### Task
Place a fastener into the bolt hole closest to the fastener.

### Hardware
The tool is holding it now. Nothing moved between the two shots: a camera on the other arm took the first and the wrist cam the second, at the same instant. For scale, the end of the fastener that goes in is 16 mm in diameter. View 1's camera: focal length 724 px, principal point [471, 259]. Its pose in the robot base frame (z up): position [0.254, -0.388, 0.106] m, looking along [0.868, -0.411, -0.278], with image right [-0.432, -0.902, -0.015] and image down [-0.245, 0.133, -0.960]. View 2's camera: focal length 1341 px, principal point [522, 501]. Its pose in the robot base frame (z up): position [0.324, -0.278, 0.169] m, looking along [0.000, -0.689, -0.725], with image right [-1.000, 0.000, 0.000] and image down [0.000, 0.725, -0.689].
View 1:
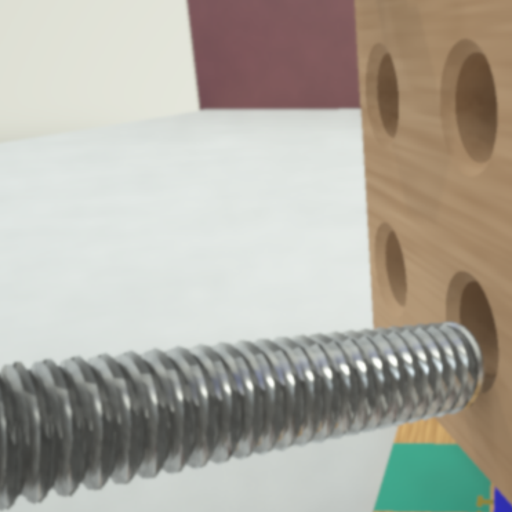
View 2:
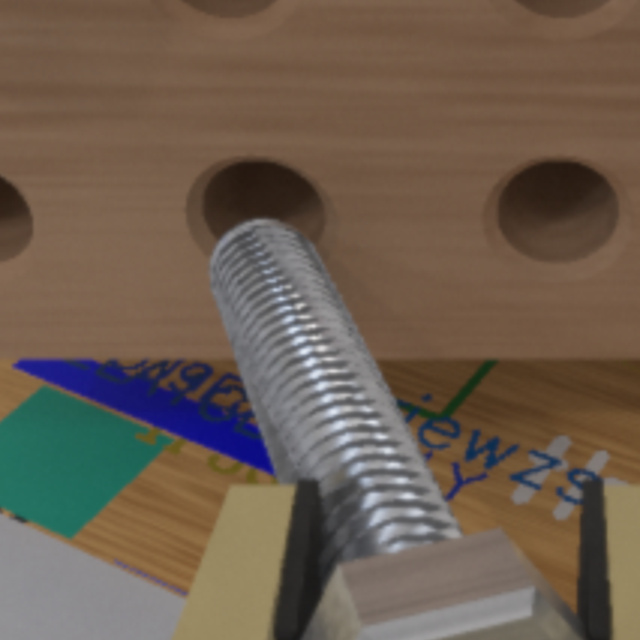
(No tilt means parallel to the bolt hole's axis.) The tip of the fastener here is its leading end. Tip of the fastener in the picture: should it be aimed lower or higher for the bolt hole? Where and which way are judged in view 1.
higher
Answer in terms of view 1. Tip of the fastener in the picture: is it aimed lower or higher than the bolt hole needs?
lower
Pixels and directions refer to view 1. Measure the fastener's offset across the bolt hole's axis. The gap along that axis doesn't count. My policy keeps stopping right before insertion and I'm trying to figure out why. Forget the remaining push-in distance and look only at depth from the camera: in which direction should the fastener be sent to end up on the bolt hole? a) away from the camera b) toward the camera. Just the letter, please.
b
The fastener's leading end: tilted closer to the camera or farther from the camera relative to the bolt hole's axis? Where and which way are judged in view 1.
Farther
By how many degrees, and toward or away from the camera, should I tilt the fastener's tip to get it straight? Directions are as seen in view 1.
22 degrees, toward the camera.
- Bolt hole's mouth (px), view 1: [470, 332]
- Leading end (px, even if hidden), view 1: [454, 366]
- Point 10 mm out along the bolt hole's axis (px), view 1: [416, 342]
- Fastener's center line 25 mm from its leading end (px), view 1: [336, 384]
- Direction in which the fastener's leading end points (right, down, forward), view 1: [0.70, 0.00, 0.72]
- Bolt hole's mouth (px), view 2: [262, 221]
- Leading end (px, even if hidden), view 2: [263, 268]
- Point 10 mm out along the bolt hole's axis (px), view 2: [252, 264]
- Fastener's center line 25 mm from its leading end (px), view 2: [296, 344]
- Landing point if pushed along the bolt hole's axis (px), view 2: [265, 256]
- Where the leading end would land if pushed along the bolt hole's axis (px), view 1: [469, 363]
